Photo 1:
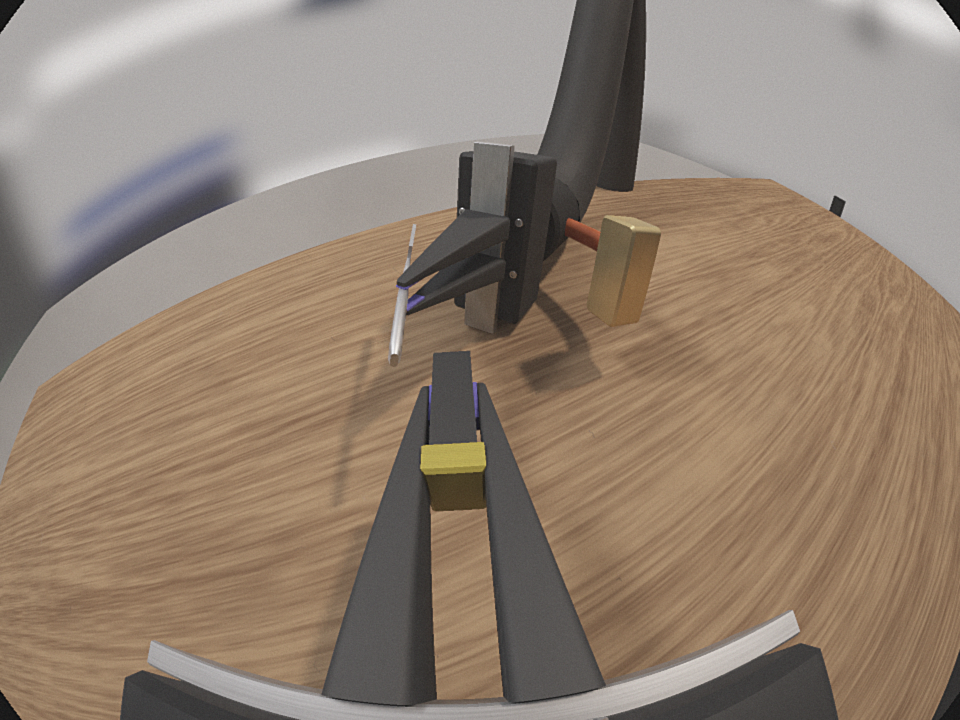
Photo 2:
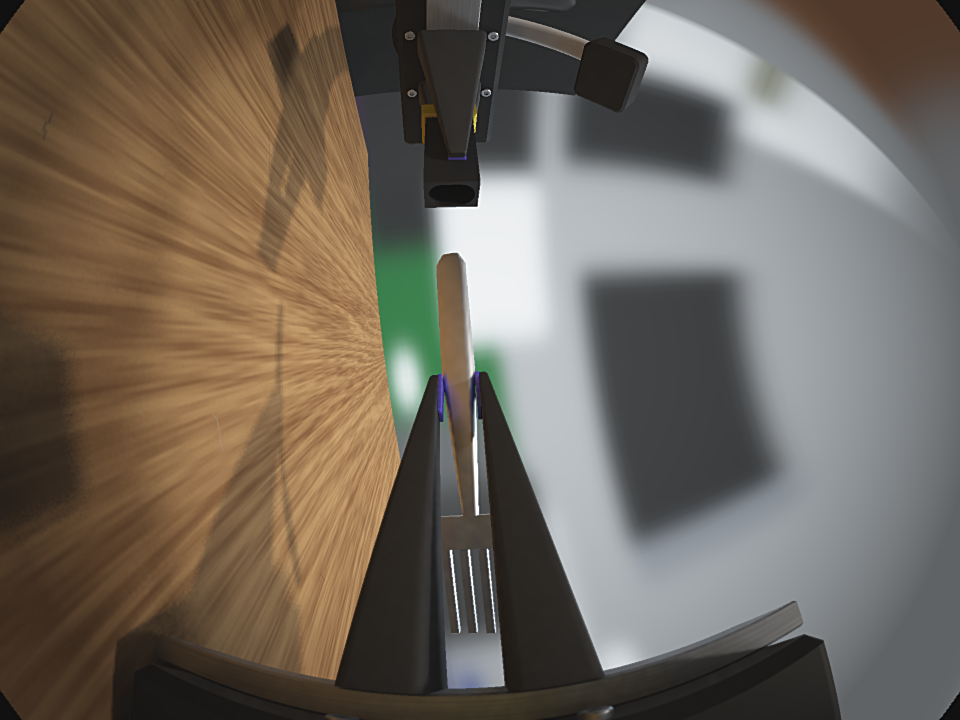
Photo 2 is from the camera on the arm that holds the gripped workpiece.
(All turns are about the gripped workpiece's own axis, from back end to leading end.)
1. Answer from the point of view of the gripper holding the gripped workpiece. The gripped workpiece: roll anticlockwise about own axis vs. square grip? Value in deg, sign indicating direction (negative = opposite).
10
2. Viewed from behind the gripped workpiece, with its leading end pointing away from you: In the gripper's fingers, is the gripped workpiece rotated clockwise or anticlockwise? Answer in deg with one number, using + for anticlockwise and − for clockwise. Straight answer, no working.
10
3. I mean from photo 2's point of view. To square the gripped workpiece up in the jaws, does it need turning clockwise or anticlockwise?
Clockwise
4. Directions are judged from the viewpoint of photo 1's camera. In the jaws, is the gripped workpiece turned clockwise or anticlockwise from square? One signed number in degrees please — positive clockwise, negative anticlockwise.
10
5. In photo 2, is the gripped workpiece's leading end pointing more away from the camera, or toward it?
Away
